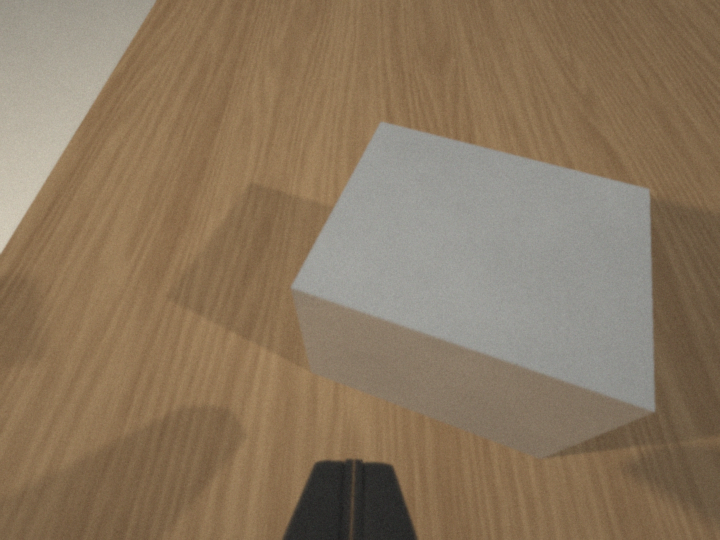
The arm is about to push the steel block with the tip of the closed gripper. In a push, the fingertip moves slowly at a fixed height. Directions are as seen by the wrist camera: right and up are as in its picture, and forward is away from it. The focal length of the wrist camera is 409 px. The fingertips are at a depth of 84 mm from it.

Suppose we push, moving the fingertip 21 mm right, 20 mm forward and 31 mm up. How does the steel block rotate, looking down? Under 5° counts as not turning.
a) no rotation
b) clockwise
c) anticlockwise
a

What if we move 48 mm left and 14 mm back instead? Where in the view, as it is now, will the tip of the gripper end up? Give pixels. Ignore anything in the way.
(72, 514)

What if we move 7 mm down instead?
(353, 507)
